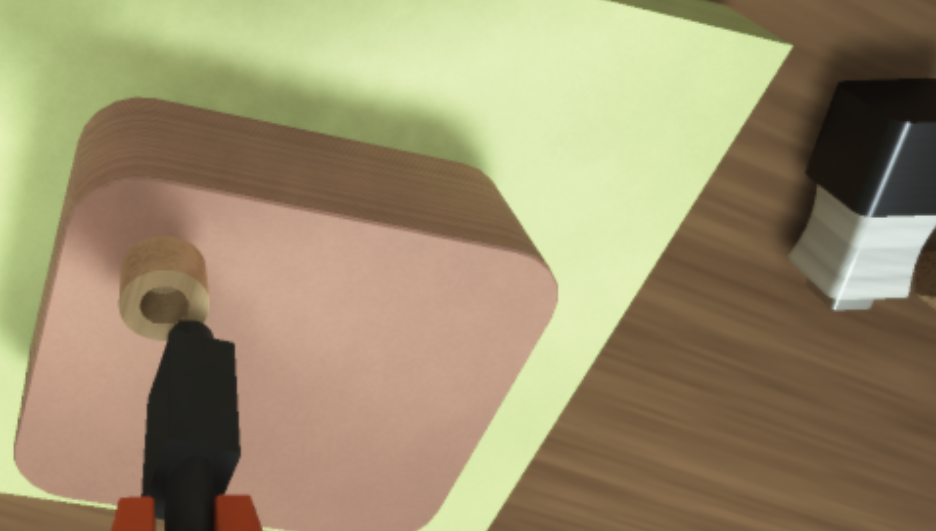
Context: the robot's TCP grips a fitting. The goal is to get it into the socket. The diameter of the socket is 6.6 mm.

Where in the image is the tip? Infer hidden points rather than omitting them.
(190, 337)
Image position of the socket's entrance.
(164, 306)
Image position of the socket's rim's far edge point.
(165, 324)
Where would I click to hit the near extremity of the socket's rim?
(163, 287)
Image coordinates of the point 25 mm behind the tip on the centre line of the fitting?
(189, 500)
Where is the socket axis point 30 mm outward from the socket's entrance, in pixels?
(169, 502)
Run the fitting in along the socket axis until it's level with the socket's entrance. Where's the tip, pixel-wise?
(189, 326)
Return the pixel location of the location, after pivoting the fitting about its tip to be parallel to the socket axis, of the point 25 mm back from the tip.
(200, 500)
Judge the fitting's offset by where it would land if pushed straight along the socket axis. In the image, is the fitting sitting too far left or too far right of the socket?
Right
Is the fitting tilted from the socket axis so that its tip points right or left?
Right
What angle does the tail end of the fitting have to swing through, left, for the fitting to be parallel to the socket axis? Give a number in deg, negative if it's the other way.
-3
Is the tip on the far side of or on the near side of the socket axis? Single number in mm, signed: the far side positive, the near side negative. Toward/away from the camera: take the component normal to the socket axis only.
3.8
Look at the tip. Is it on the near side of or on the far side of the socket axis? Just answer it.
Far side
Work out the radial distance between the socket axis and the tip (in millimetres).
5.1 mm
